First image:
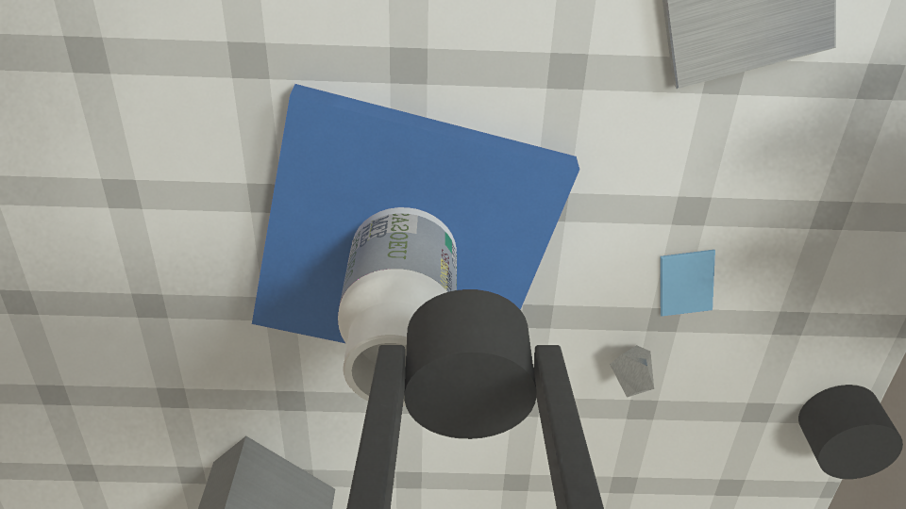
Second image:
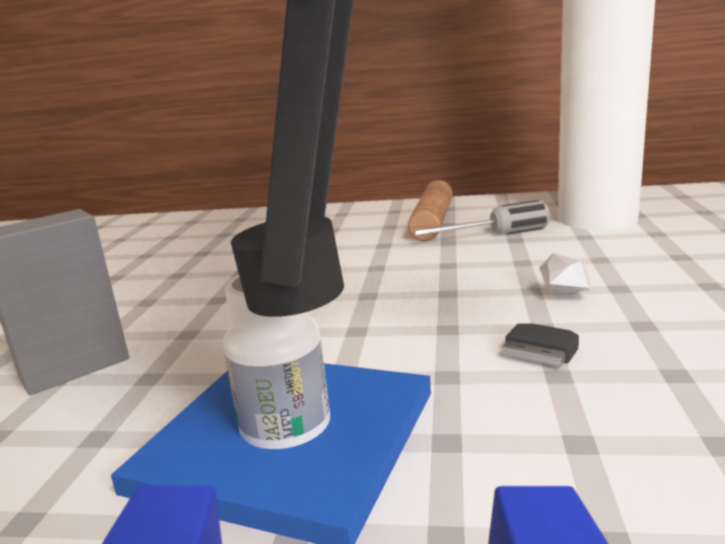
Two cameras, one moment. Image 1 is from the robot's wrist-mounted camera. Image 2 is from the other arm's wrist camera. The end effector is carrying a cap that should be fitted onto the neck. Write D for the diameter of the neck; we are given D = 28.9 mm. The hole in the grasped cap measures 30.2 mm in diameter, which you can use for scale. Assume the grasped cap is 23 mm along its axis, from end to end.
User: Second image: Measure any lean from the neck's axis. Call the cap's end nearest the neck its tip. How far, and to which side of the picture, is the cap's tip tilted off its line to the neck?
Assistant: 5° to the right
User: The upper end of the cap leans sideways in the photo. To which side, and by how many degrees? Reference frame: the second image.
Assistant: Left, 5°
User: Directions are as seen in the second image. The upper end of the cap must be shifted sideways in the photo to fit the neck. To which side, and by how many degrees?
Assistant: Right, 5°
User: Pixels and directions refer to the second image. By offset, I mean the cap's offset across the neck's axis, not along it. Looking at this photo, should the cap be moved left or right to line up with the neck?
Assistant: It should be moved left.
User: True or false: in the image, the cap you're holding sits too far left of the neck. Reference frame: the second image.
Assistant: False
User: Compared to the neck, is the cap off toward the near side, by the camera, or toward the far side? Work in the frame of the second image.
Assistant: Toward the near side, 25.8 mm.
